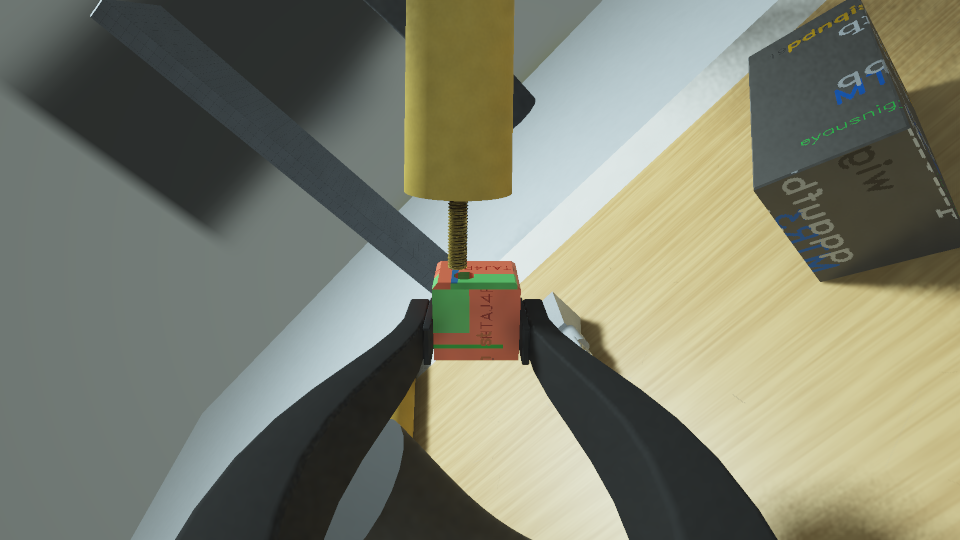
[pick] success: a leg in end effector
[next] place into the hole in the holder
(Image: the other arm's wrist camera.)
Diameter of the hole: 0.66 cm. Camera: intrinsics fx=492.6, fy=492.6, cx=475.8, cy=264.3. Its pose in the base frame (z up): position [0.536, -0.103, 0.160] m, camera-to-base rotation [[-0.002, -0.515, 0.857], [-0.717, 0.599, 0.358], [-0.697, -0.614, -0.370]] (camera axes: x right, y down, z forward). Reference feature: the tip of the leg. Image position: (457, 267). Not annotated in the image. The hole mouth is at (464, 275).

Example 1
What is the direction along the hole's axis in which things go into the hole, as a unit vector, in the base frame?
[-0.19, 0.69, -0.70]

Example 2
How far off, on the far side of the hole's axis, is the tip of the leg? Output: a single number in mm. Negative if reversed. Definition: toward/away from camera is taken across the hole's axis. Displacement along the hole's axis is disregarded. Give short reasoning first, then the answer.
Tip at (457, 267), hole at (464, 275)
Gap along the axis ≈ 4.2 mm
Pushed straight in, it lands at (457, 280)
Its miss has a component of 4.5 px towards the camera
Scale that way ≈ 1.21 px/mm
Offset = 4.5 / 1.21 = 3.7 mm
Answer: -3.7

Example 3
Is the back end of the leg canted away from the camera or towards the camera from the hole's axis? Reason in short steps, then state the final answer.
If it were straight, the leg would be seen about 69° from end-on
It's seen about 71° from end-on
Its back end leans 71 - 69 = 2° away from the camera, so its tip points towards the camera
Answer: away

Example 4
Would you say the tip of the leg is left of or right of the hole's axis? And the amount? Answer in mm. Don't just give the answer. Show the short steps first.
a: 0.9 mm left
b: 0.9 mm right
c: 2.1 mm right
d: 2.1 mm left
Tip at (457, 267), hole at (464, 275)
Gap along the axis ≈ 4.2 mm
Pushed straight in, it lands at (457, 280)
Its miss has a component of 7.0 px left
Scale that way ≈ 3.27 px/mm
Offset = 7.0 / 3.27 = 2.1 mm
Answer: d

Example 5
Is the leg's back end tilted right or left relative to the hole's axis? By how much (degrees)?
right, 1 degree

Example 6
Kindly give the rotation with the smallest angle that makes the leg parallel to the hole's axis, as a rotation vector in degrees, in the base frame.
[-1, -2, -1]

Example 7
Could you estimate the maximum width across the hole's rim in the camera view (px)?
21 px

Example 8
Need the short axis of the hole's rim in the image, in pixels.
8 px

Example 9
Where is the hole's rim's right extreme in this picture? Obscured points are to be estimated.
(475, 275)

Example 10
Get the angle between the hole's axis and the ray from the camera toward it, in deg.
68 degrees

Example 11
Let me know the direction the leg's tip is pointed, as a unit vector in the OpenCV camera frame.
[-0.02, 0.95, 0.31]

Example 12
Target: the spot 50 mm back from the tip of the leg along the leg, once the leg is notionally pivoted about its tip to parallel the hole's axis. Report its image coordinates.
(454, 90)
